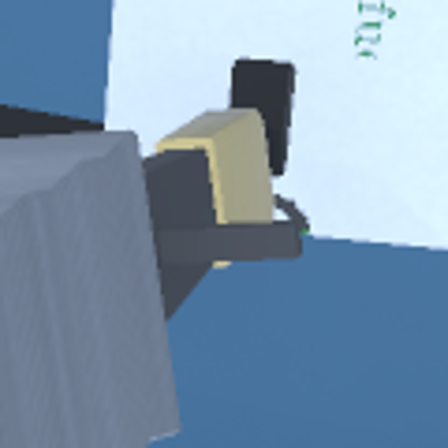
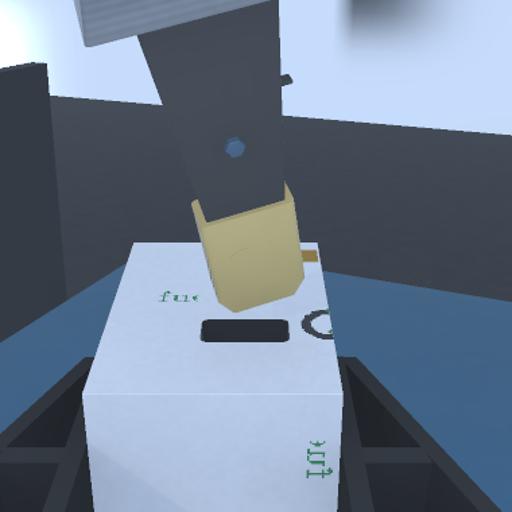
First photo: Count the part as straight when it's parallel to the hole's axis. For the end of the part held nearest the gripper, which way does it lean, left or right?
left
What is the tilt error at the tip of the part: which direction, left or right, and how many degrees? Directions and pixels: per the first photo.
Right, 17°
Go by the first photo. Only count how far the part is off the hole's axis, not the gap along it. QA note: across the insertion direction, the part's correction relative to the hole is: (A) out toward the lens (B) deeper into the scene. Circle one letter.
A
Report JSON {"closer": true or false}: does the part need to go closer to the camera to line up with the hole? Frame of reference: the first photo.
{"closer": true}
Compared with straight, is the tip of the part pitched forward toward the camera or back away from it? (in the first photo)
The tip is pitched back away from the camera.
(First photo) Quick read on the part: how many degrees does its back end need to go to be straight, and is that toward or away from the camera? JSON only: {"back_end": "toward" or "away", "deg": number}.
{"back_end": "away", "deg": 10}
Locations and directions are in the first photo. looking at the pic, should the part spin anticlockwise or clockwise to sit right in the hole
clockwise
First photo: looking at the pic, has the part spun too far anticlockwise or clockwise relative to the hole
anticlockwise
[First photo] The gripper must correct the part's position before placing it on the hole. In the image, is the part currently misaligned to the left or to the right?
To the left
